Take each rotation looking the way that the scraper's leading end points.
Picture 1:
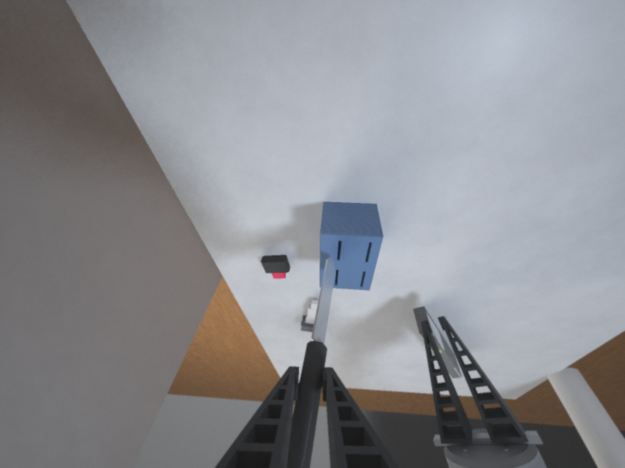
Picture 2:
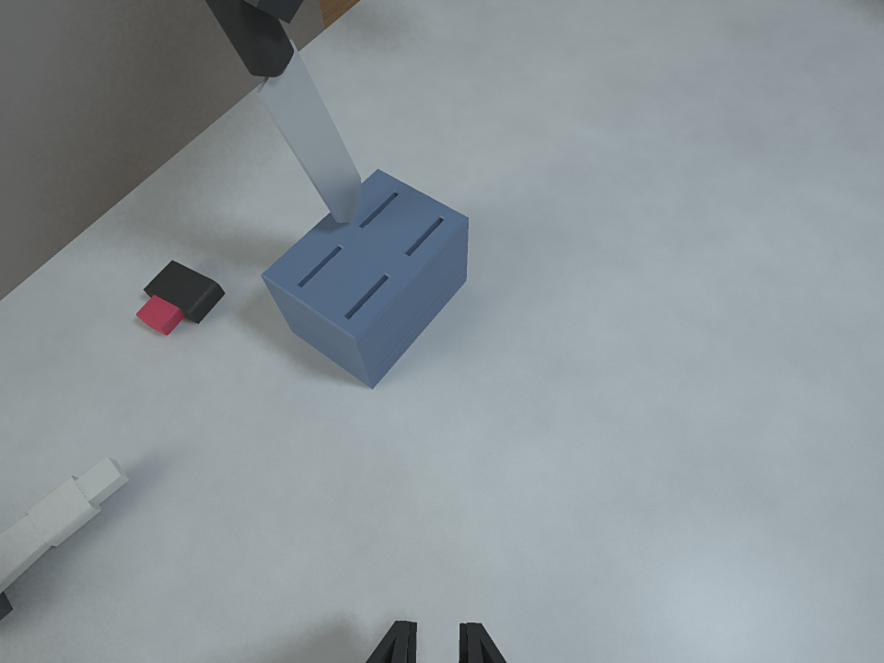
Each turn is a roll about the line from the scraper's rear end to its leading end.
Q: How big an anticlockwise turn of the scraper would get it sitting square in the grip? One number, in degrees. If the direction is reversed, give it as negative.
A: -20
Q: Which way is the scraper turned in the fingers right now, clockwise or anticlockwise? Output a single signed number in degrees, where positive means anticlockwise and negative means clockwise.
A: 20
